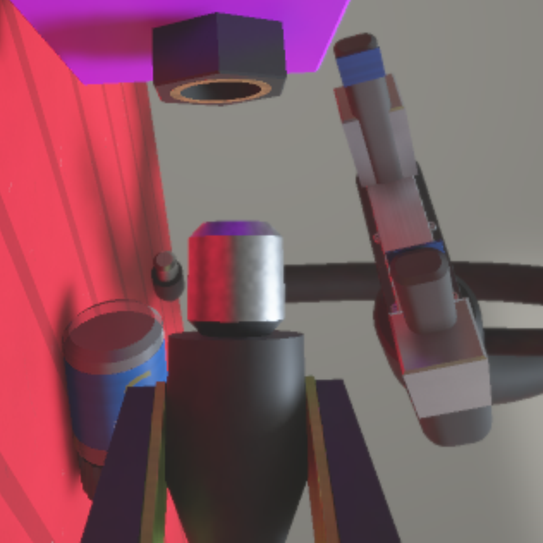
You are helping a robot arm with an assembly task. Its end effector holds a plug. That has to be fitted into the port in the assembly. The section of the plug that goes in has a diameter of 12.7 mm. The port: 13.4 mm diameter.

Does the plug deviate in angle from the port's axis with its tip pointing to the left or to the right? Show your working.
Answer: Tip at (235, 223)
30 mm back along its center line: (236, 476)
If it were straight, that would be at (249, 473)
The difference has a component of 13.1 px to the left
At about 8.16 px/mm, that's 13.1 / 8.16 = 1.6 mm
Its tail end leans asin(1.6 / 30) = 3° that way, so its tip points to the right
=> Right
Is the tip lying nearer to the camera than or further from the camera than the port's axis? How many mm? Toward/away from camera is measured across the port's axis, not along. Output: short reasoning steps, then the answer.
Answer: Tip at (235, 223), port at (220, 91)
Gap along the axis ≈ 21.6 mm
Pushed straight in, it lands at (227, 70)
Its miss has a component of 20.9 px nearer to the camera
Scale that way ≈ 1.59 px/mm
Offset = 20.9 / 1.59 = 13.1 mm
=> Nearer, 13.1 mm
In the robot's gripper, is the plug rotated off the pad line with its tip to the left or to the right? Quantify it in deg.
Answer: Right, 1°
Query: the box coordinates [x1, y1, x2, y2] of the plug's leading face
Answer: [203, 220, 268, 225]
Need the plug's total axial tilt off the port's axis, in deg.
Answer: 3°
